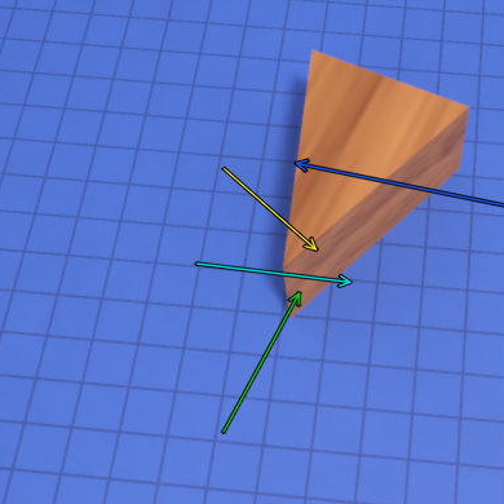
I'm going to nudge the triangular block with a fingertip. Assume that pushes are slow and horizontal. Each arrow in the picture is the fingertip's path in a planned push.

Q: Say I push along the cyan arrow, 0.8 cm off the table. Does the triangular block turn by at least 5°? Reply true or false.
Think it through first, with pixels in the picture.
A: The push goes from (196, 263) to (349, 282).
In the picture, it goes mostly right.
The center of mass is at (356, 168). Projected to the push's height, it's at (356, 178).
The push's line passes below the center of mass.
Pushing right, below the center of mass, turns it counterclockwise.
Answer: true
